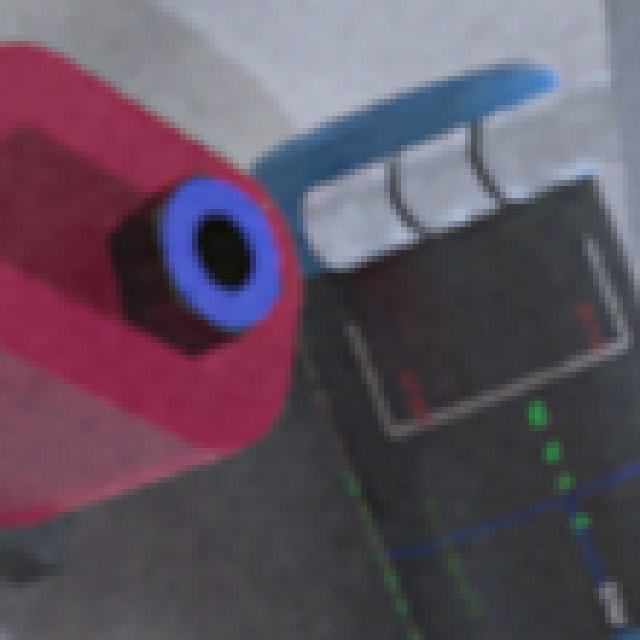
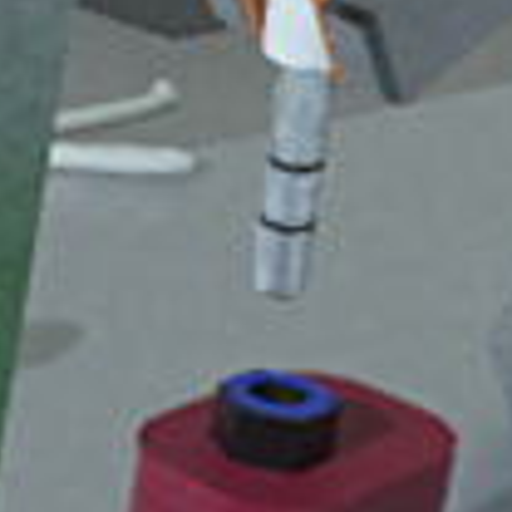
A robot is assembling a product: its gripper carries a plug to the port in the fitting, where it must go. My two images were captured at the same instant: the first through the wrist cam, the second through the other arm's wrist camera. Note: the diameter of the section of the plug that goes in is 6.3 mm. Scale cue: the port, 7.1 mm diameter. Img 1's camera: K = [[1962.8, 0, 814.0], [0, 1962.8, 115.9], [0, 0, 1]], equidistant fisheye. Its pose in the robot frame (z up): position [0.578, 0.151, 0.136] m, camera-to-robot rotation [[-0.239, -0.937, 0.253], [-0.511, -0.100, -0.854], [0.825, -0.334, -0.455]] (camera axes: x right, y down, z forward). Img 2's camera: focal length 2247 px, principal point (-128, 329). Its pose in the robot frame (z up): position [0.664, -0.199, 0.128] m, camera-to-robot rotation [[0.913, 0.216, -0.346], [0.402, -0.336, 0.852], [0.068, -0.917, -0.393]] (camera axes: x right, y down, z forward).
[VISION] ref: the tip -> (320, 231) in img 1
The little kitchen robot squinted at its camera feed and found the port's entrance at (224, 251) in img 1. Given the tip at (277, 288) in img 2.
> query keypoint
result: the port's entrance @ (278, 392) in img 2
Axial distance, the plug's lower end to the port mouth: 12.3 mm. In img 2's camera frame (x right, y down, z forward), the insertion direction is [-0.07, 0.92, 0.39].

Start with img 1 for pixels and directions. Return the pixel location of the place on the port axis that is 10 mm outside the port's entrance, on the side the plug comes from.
(305, 215)
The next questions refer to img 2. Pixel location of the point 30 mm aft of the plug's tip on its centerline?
(311, 49)
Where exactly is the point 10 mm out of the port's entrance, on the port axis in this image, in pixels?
(290, 314)
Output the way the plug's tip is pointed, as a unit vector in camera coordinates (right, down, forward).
[-0.03, 0.85, 0.52]
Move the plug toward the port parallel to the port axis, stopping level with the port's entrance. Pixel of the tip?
(263, 385)
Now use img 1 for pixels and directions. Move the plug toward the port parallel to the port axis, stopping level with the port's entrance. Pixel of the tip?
(218, 276)
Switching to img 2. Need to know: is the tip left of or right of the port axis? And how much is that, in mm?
Left, 2 mm
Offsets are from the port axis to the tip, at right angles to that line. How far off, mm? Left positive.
2 mm
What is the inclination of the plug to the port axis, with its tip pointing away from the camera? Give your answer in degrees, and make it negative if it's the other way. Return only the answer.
8
